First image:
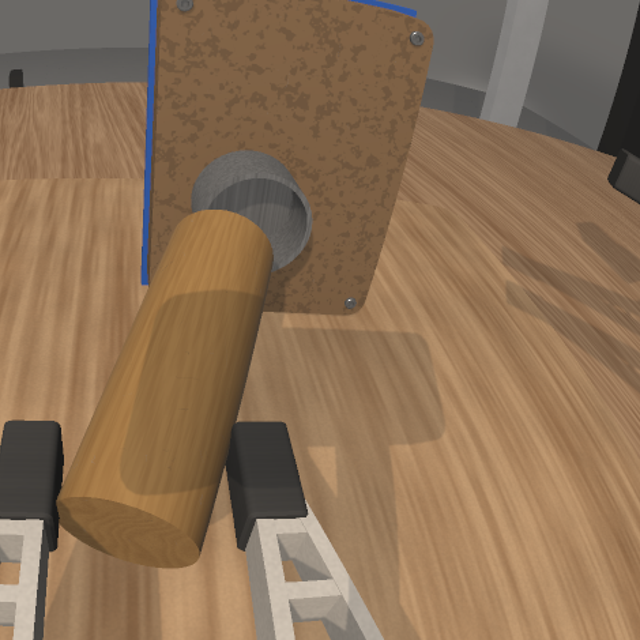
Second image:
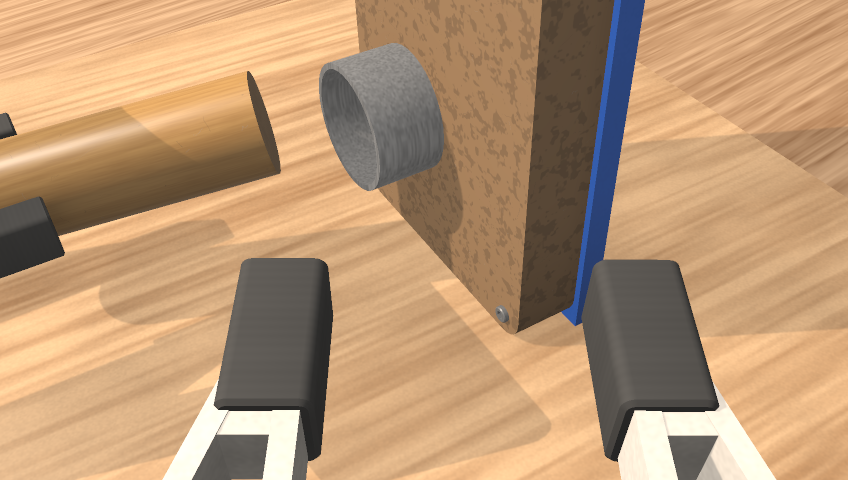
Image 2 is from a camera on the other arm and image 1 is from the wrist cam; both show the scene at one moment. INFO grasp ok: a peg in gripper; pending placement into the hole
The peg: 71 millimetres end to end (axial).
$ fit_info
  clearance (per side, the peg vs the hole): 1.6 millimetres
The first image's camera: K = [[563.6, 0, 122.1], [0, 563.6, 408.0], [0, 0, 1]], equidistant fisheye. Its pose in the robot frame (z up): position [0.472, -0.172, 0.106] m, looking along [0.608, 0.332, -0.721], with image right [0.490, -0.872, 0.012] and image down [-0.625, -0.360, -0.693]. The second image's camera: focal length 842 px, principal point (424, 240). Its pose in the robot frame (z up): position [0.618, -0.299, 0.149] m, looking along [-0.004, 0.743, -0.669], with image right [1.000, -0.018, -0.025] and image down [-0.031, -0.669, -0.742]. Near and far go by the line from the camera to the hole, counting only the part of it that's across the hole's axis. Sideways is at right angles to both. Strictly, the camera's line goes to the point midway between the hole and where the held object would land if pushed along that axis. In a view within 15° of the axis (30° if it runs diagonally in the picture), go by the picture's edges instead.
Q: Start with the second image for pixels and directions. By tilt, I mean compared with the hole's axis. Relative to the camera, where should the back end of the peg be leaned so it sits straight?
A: Toward the camera
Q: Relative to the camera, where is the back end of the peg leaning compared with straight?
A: Away from the camera
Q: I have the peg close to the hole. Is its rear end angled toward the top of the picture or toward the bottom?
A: Top
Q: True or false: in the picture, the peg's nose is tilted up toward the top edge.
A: False
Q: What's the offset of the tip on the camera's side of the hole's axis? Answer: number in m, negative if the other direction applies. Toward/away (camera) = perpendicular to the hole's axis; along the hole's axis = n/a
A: -0.0089
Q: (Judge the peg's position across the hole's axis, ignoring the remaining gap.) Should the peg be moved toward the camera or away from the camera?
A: toward the camera
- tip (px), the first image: (221, 253)
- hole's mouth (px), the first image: (255, 226)
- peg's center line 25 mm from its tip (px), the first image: (196, 328)
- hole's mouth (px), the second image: (348, 128)
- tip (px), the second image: (264, 122)
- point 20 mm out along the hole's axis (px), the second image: (266, 156)
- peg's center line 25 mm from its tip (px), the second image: (158, 152)
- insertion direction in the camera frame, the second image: [0.86, -0.36, 0.36]
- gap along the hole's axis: 0.0156 m
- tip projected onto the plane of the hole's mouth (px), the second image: (325, 102)
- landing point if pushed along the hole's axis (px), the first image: (212, 222)
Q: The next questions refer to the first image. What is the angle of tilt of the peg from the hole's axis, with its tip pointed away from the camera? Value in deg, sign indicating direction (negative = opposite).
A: -1.0
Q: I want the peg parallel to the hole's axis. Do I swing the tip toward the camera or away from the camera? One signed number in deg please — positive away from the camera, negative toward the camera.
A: 1.0
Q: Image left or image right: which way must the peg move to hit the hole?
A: Image right
